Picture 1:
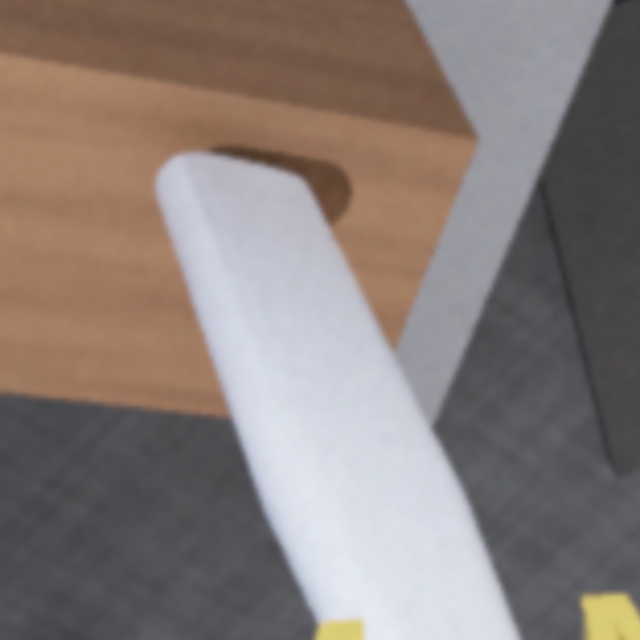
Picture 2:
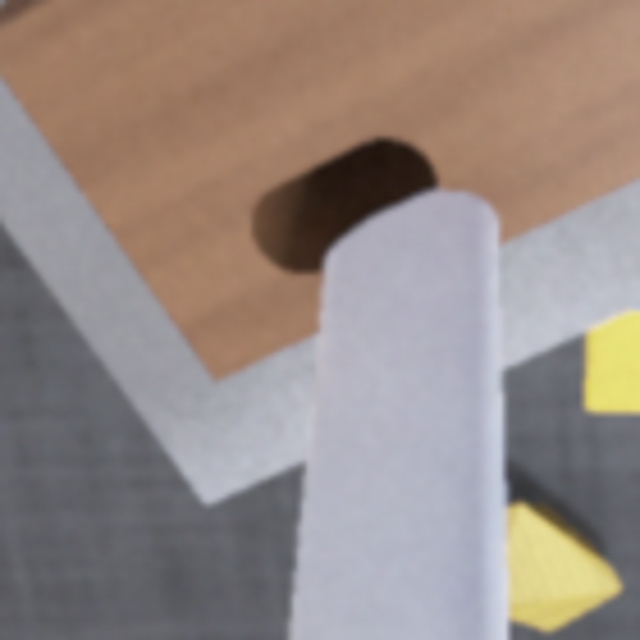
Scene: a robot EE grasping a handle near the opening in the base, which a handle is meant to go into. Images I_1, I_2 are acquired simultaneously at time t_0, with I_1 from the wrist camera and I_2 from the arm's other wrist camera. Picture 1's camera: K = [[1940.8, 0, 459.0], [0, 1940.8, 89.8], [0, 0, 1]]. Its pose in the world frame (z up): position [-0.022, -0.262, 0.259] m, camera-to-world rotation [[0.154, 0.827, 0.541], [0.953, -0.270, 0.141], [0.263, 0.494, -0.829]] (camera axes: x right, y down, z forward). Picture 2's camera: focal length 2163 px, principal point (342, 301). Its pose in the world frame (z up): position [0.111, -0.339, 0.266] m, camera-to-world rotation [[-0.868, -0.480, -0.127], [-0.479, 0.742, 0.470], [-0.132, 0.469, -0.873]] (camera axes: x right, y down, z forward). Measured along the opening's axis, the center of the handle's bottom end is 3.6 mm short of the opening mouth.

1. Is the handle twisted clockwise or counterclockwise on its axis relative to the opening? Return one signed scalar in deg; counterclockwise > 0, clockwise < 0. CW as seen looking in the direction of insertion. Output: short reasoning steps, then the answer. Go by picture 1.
Across its leading end, its midline runs from (182, 167) to (271, 187)
Matched to the opening, that would run from (181, 169) to (272, 185)
So it's rolled about 3° clockwise
Answer: -3
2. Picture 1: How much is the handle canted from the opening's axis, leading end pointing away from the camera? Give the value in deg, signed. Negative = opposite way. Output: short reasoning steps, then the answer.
Leading end at (227, 177)
50 mm back along its center line: (344, 451)
If it were straight, that would be at (333, 521)
The difference has a component of 58.1 px toward the camera
At about 9.65 px/mm, that's 58.1 / 9.65 = 6.0 mm
Its tail end leans asin(6.0 / 50) = 7° that way, so its leading end points away from the camera
Answer: +7
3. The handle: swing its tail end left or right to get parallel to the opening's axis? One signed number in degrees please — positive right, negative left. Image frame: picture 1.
-3
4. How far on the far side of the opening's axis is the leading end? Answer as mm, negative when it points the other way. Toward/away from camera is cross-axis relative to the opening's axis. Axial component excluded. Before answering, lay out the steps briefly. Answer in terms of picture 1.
Picture 1: leading end at (227, 177), opening at (267, 190)
Picture 2: leading end at (411, 222), opening at (344, 207)
Let g be the gap along the axis, d the offset away from picture 1's camera, and s the offset to the right in picture 1
s ≈ -3.4 mm
In picture 1 it looks -2.5 mm out along the axis: 0.57 g + 0.82 d + 0.01 s = -2.5
In picture 2 it looks 6.0 mm across the axis (right is positive): -0.98 d - 0.19 s = 6.0
Solving: g = 3.5 mm, d = -5.5 mm
Answer: -5.5
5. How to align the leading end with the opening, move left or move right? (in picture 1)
Right
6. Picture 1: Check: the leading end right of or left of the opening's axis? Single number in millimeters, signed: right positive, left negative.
-3.4
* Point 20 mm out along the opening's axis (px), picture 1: (306, 305)
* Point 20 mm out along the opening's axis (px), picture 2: (311, 314)
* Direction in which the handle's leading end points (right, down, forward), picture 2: [0.05, -0.56, 0.83]
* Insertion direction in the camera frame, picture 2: [0.13, -0.47, 0.87]
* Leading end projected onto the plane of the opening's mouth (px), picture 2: (416, 205)
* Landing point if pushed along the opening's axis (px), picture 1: (221, 158)
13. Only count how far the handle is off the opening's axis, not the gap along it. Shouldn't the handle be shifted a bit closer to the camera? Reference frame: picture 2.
No
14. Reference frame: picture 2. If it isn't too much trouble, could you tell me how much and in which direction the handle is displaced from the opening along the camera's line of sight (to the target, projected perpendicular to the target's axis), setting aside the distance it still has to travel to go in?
2.1 mm toward the camera
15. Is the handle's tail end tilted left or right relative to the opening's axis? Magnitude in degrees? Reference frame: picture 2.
Right, 6°
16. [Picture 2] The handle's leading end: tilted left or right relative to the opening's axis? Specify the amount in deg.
Left, 6°
